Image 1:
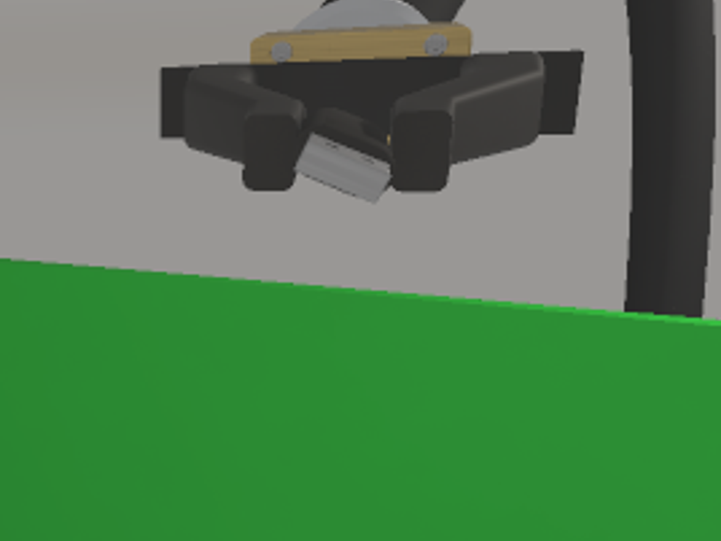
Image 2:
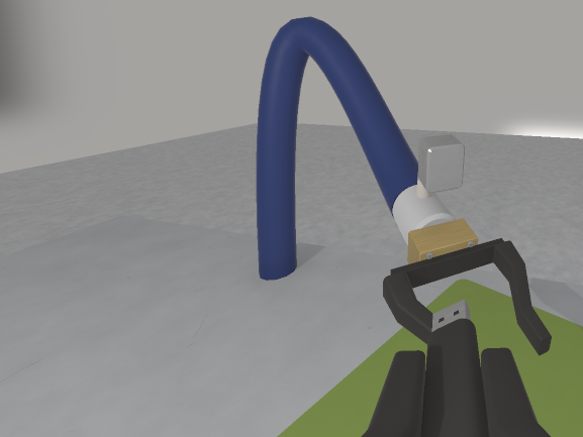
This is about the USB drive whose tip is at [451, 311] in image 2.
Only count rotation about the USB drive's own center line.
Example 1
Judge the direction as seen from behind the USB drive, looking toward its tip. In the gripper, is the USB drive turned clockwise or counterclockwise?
counterclockwise
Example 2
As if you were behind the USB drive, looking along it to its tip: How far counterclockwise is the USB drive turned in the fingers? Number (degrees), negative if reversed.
23.6
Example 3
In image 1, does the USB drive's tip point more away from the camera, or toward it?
toward
